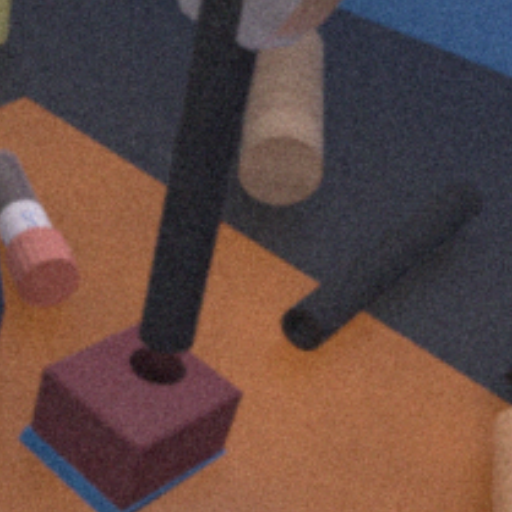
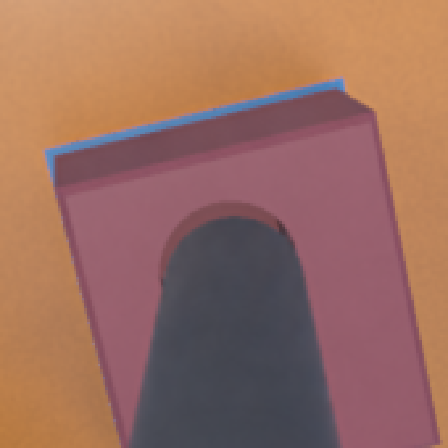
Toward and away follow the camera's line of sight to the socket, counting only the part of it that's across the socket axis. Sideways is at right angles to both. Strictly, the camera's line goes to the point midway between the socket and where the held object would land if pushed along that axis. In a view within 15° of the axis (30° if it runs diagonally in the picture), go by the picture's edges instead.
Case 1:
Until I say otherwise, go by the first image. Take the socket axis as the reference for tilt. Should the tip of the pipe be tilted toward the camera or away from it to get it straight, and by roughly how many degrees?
Away from the camera, 6°
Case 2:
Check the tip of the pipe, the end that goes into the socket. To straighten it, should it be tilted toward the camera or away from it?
Away from it
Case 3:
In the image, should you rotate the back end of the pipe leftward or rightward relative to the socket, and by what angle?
Rightward, 4°
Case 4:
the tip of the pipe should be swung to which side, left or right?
left
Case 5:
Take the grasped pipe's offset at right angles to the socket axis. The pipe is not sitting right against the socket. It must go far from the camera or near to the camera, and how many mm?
Near to the camera, by 1 mm.
